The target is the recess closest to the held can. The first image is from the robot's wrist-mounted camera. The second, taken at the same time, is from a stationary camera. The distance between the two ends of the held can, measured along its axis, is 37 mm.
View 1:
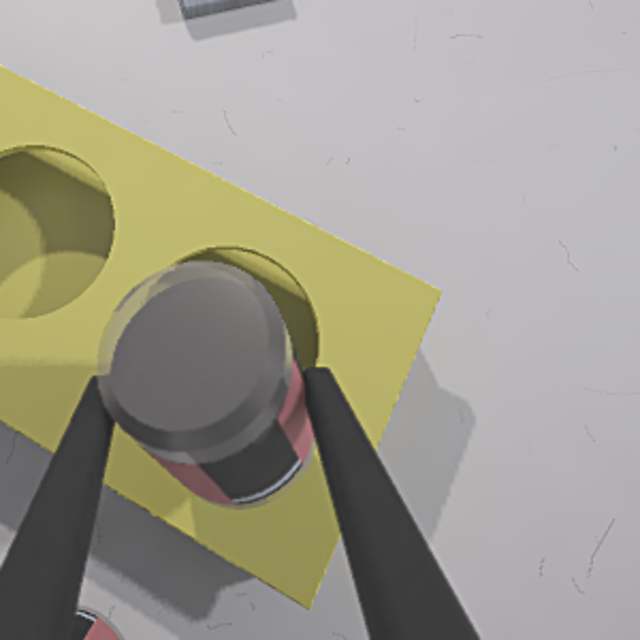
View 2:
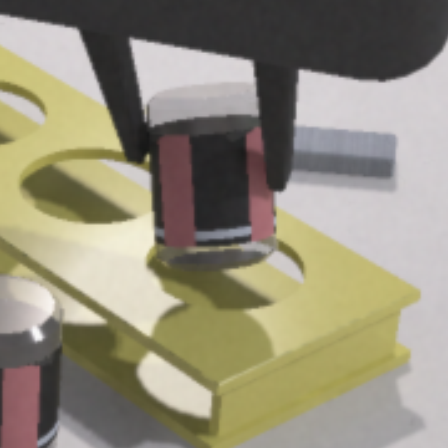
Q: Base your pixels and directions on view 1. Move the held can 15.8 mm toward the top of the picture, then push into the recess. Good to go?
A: Not yet. Swing the held can's back end 14° to the right and 16° toward the bottom of the picture, pivoting on its bottom. Then make that move, and guide it straight in.
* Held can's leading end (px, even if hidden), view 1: (242, 426)
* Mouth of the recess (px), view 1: (226, 338)
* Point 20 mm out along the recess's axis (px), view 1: (228, 326)
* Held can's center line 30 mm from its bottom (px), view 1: (199, 363)
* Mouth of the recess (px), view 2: (224, 266)
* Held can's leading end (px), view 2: (216, 260)
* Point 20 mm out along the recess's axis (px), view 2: (232, 190)
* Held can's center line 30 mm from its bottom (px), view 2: (208, 124)
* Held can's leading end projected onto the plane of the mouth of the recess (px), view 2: (212, 303)
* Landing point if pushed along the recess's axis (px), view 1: (240, 426)
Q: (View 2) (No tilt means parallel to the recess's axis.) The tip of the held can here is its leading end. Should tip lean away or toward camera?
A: away
